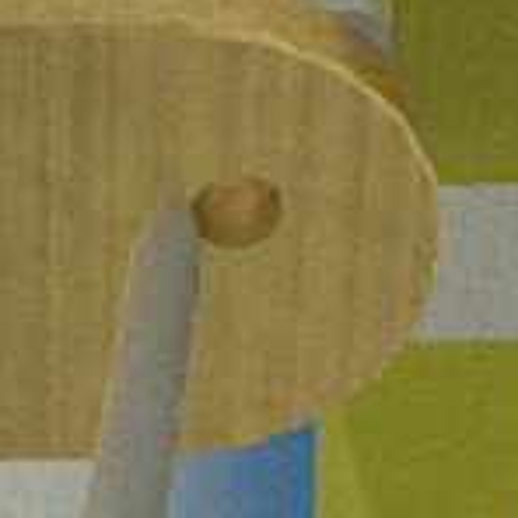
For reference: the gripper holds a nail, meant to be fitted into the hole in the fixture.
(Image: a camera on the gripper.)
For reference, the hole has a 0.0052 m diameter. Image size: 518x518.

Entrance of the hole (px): (237, 211)
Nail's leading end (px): (178, 185)
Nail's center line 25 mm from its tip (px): (126, 505)
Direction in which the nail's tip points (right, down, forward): [0.14, -0.59, 0.80]
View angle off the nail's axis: 38°
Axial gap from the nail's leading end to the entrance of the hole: 2.7 mm
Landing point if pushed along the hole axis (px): (175, 155)
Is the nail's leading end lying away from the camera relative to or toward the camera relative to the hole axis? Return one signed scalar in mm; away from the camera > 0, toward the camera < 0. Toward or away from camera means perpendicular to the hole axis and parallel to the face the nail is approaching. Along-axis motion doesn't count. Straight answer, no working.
-4.5
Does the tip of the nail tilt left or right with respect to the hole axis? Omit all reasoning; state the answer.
Right
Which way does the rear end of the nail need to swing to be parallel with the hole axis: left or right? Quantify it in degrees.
Right, 9°
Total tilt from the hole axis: 10°
